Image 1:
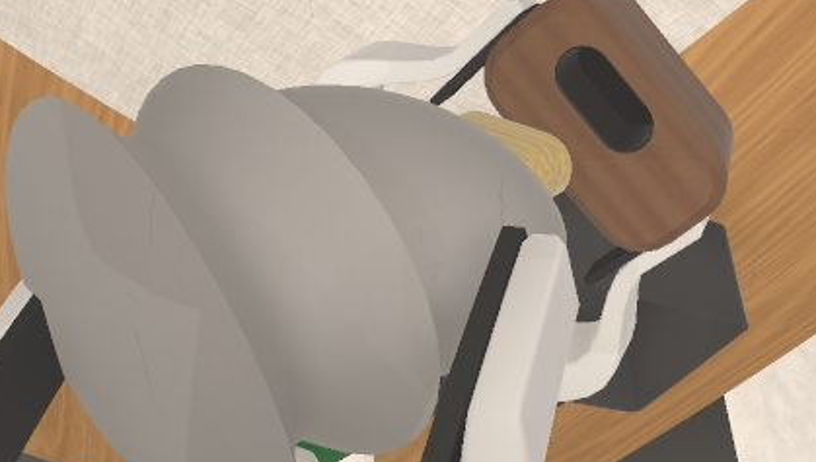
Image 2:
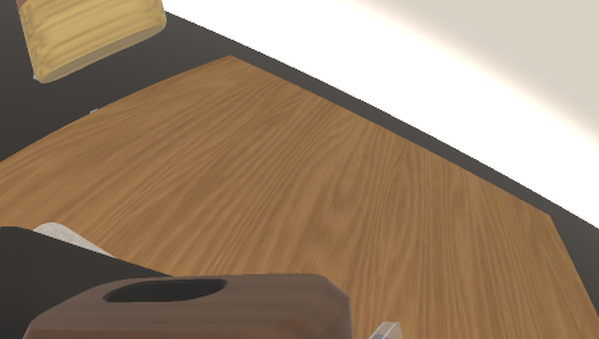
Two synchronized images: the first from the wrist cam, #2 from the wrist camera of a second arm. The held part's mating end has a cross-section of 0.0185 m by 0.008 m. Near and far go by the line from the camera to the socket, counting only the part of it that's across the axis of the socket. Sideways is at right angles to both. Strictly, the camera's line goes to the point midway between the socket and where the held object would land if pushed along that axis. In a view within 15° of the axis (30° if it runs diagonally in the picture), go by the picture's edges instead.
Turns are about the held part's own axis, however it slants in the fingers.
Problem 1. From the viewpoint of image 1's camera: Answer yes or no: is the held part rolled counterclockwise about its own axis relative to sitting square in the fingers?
No

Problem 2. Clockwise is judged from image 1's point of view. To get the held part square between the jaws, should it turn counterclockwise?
Yes

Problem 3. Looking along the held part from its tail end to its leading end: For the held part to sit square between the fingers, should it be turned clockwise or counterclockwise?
Counterclockwise

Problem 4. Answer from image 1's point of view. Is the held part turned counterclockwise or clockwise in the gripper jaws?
Clockwise
